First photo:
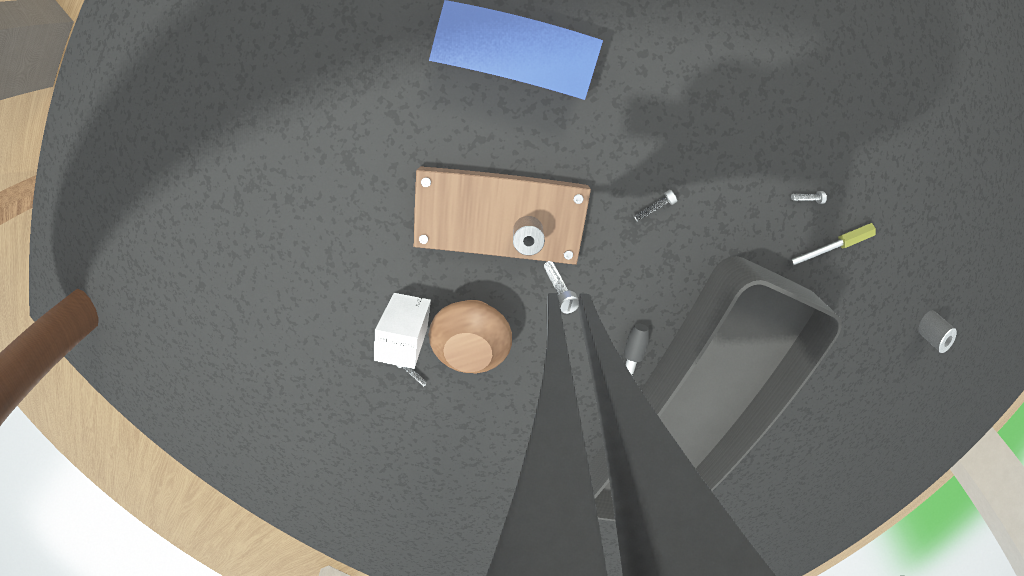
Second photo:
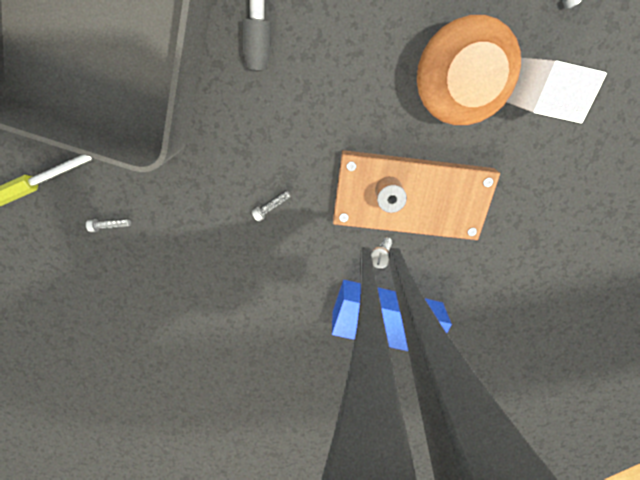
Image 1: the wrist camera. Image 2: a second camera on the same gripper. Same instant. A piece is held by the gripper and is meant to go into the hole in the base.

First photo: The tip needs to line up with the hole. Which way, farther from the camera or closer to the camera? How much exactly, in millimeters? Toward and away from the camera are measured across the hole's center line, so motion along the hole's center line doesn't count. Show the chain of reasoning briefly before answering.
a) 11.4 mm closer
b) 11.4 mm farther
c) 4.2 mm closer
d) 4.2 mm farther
The first photo: tip at (548, 265), hole at (528, 241)
The second photo: tip at (387, 241), hole at (392, 199)
Let g be the gap along the axis, d the offset away from the first photo's camera, and s the offset to the right in the first photo
s ≈ 7.4 mm
In the first photo it looks 9.7 mm out along the axis: 0.37 g + 0.93 d - 0.05 s = 9.7
In the second photo it looks 16.6 mm out along the axis: 0.39 g - 0.89 d - 0.24 s = 16.6
Solving: g = 37.6 mm, d = -4.2 mm
Final answer: d
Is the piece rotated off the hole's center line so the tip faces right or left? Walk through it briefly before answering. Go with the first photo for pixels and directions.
Tip at (548, 265)
20 mm back along its center line: (565, 297)
If it were straight, that would be at (552, 289)
The difference has a component of 12.8 px right
At about 2.86 px/mm, that's 12.8 / 2.86 = 4.5 mm
Its rear end leans asin(4.5 / 20) = 13° that way, so its tip points left
Final answer: left
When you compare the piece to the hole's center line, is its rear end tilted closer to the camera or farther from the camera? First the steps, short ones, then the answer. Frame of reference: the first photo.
Tip at (548, 265)
20 mm back along its center line: (565, 297)
If it were straight, that would be at (552, 289)
The difference has a component of 11.1 px farther from the camera
At about 2.51 px/mm, that's 11.1 / 2.51 = 4.4 mm
Its rear end leans asin(4.4 / 20) = 13° that way, so its tip points closer to the camera
Final answer: farther
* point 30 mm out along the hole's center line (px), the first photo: (530, 268)
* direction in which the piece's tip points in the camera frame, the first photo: [-0.24, -0.61, 0.75]
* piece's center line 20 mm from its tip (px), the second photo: (380, 255)
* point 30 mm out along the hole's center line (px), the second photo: (401, 224)
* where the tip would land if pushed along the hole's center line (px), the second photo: (378, 208)
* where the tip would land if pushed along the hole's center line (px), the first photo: (543, 231)
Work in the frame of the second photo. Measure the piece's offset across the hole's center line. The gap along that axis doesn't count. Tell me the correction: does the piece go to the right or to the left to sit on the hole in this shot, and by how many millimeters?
To the right, 8.1 millimeters
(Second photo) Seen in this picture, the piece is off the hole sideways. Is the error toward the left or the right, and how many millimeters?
Toward the left, 8.1 mm
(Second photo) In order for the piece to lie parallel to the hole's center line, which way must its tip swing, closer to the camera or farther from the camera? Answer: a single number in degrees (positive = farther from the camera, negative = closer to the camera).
-16
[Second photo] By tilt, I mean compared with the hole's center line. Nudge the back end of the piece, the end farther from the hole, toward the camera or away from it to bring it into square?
Away from it
